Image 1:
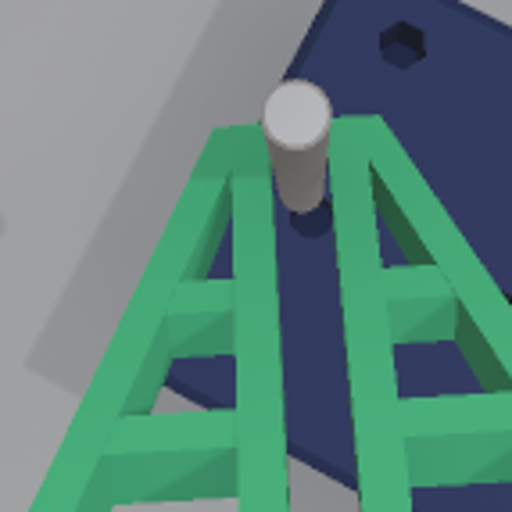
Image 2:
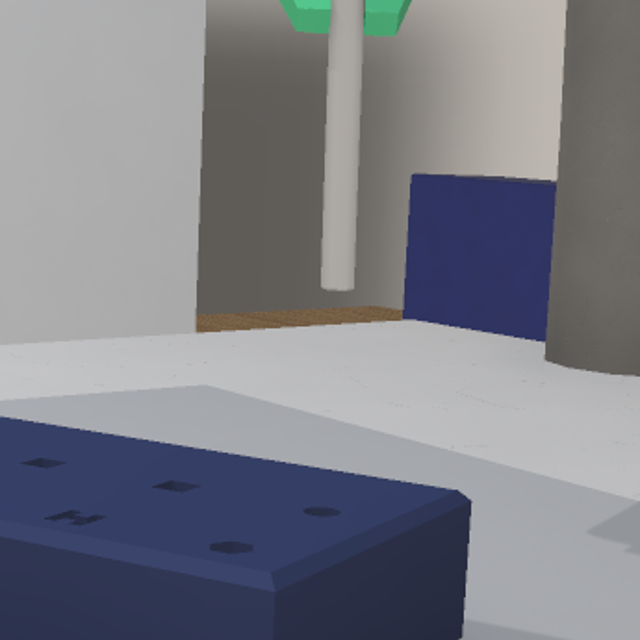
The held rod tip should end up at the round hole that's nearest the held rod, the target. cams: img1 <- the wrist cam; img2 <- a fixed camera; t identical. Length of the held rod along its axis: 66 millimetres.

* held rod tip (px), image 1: (301, 190)
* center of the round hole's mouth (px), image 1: (311, 216)
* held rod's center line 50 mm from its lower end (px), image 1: (297, 140)
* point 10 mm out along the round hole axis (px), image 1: (310, 211)
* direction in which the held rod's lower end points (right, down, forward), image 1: [0.07, 0.11, 0.99]
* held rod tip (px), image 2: (337, 289)
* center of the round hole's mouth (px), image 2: (322, 511)
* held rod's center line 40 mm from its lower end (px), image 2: (346, 13)
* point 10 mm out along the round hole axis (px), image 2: (325, 448)
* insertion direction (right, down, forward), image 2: [-0.06, 0.98, 0.19]
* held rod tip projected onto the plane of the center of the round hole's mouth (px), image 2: (326, 513)
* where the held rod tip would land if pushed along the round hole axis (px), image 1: (307, 210)

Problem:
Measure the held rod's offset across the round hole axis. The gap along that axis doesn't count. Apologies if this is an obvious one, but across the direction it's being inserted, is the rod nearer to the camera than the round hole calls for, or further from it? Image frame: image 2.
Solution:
nearer

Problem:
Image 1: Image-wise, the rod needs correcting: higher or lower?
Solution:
Lower

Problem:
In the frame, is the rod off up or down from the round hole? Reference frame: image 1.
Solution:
up
